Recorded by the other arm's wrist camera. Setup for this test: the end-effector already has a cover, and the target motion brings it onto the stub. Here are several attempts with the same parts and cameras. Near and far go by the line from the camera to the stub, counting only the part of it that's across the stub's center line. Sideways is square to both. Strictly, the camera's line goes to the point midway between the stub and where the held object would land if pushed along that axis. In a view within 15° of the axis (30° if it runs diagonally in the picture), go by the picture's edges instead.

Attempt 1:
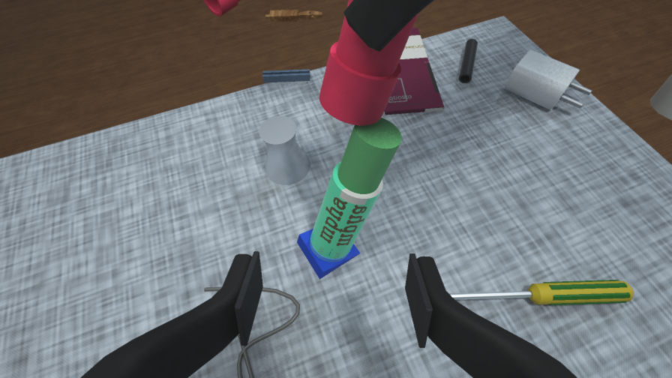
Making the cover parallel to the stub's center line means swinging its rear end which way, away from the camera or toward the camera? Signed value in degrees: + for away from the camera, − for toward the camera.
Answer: 0

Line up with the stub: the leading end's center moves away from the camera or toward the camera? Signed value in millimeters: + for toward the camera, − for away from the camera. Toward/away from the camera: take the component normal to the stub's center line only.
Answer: 8.6

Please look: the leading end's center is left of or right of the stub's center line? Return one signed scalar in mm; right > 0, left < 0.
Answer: -16.0
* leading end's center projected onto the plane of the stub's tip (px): [349, 109]
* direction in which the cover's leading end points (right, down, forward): [-0.24, 0.65, 0.72]

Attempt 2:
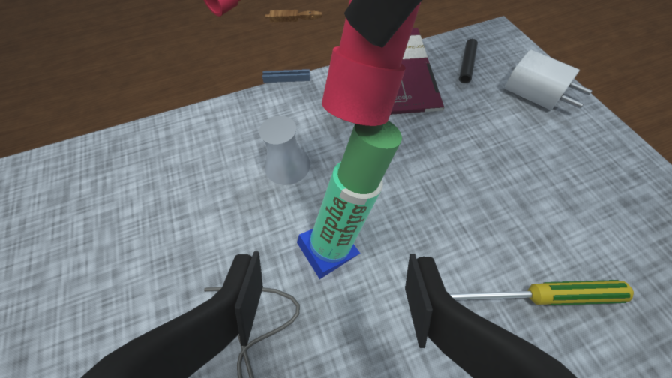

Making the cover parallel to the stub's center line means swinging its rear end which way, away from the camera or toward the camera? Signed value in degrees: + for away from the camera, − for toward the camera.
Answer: -14

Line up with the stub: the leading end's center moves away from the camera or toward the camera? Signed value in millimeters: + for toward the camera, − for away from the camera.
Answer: 1.5

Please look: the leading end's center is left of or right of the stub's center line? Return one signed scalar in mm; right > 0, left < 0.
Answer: -13.1
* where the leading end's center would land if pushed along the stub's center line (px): [352, 119]
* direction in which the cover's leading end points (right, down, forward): [-0.22, 0.82, 0.53]

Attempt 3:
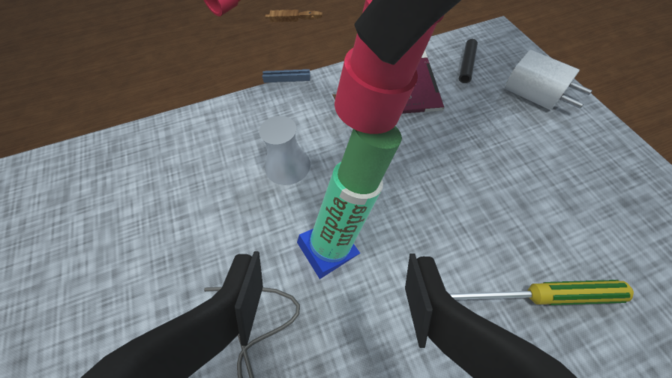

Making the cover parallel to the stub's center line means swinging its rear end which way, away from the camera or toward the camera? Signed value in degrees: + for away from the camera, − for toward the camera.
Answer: 9

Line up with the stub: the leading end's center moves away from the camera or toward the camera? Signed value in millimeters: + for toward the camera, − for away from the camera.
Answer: 7.5

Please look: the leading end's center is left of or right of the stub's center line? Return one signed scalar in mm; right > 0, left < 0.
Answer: -8.6
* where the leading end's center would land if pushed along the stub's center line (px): [364, 115]
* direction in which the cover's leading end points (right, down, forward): [-0.18, 0.54, 0.82]

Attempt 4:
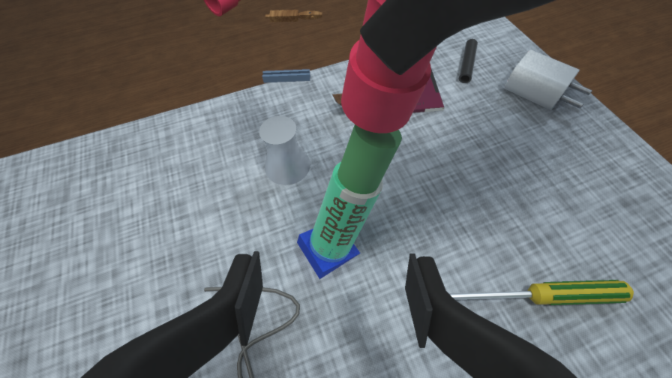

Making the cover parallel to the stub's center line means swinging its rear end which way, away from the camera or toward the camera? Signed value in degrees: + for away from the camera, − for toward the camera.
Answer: 15

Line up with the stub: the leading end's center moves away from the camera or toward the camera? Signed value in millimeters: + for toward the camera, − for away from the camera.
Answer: 0.2

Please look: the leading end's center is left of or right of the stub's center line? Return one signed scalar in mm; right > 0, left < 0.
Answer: -5.2
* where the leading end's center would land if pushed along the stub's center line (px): [367, 126]
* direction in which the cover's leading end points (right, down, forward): [-0.12, 0.47, 0.87]

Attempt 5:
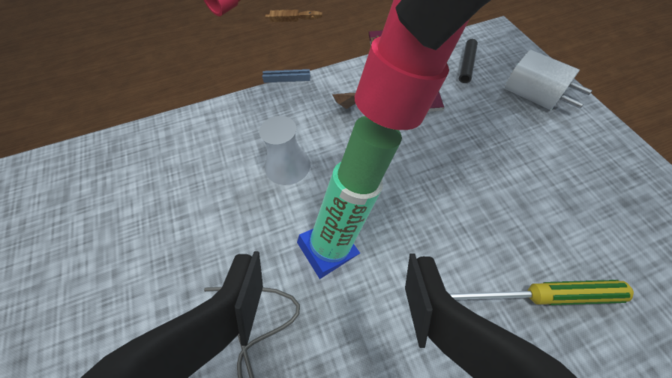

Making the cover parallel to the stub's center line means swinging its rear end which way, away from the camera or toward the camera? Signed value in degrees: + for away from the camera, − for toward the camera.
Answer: 0

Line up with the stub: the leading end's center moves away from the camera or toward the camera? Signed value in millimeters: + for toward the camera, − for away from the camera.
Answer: 0.0

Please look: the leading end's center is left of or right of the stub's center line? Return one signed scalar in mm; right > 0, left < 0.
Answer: 0.0
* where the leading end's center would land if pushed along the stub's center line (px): [378, 131]
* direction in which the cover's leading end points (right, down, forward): [-0.24, 0.65, 0.72]

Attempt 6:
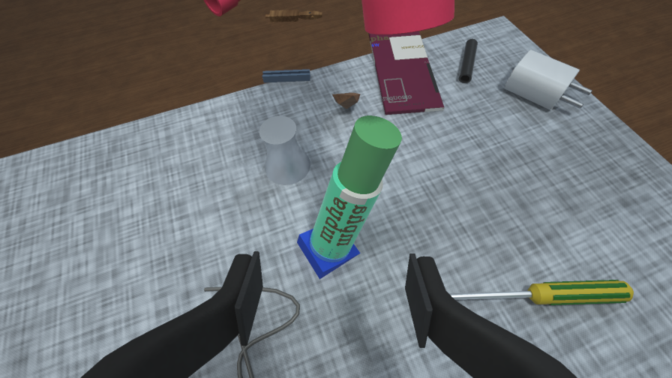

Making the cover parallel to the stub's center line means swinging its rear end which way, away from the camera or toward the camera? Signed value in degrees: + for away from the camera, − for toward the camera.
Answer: -6

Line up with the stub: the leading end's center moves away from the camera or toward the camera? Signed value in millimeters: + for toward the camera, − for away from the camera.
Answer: 0.4

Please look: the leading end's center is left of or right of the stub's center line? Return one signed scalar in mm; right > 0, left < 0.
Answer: -5.4
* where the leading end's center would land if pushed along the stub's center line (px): [367, 126]
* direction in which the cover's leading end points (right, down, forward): [0.17, 0.81, 0.56]

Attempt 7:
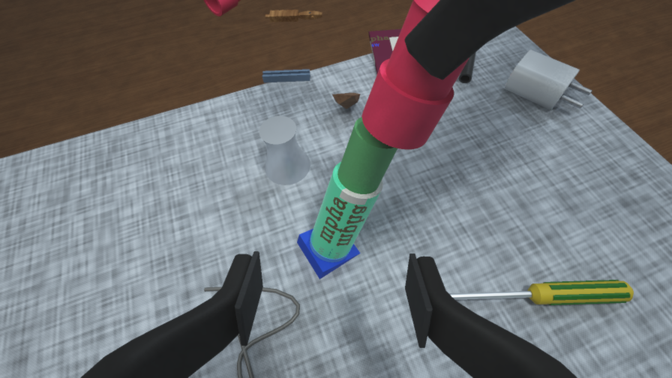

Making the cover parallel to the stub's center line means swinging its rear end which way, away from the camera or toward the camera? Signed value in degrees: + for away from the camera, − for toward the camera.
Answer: 1

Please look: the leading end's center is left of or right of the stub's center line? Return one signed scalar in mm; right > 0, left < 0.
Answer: 5.6
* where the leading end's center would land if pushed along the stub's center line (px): [390, 136]
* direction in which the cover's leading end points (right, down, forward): [-0.25, 0.64, 0.73]

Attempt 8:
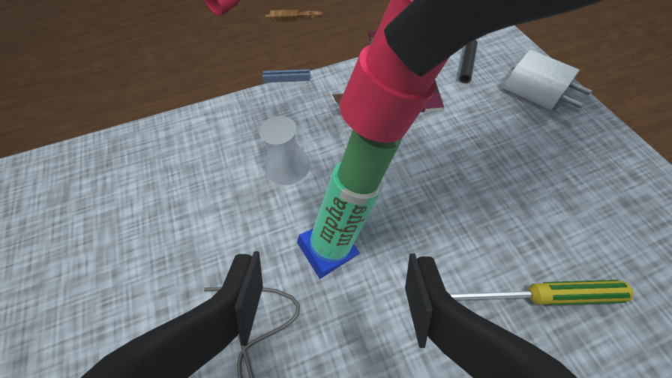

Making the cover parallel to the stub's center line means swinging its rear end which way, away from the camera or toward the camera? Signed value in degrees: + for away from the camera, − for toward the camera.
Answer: 4

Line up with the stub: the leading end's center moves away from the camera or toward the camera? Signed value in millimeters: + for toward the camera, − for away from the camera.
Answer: -5.3

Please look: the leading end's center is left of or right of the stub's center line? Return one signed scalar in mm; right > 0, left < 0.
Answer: -4.5
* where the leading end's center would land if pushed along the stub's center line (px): [366, 134]
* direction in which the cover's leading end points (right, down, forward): [-0.31, 0.56, 0.77]
